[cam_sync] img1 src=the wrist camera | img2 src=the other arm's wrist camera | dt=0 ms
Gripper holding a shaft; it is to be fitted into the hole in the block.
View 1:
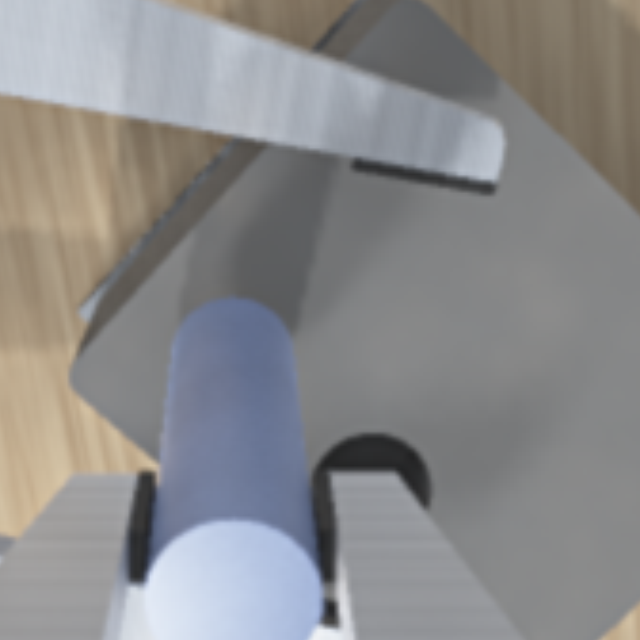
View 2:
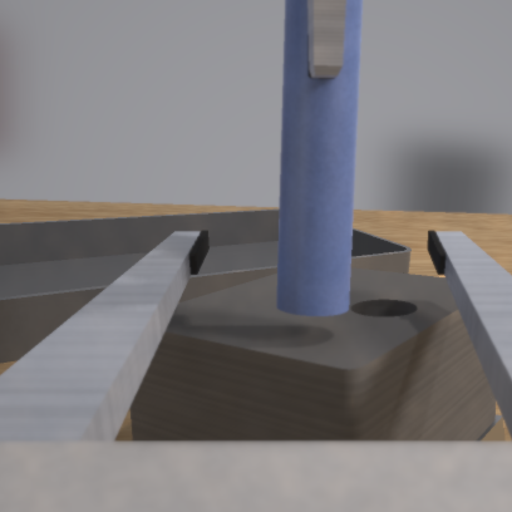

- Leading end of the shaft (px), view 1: (232, 357)
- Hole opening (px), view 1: (370, 491)
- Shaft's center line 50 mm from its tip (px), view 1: (233, 521)
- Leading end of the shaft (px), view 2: (312, 306)
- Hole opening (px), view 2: (383, 307)
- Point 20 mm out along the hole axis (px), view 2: (383, 225)
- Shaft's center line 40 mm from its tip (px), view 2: (319, 110)
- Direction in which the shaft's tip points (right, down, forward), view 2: [-0.04, 0.99, 0.15]
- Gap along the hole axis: 6.1 mm
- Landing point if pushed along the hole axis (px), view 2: (313, 335)
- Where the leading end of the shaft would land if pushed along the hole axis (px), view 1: (233, 345)
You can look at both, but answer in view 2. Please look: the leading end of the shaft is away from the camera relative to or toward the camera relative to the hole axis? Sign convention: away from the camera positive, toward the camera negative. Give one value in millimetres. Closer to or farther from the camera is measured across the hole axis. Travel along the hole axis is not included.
-21.1
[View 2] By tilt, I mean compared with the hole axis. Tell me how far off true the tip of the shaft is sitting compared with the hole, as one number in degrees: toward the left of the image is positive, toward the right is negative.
4°
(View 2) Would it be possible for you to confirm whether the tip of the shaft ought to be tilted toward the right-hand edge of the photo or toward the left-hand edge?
It ought to be tilted toward the right-hand edge.
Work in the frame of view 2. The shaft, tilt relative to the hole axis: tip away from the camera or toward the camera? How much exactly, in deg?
Toward, 1 degree
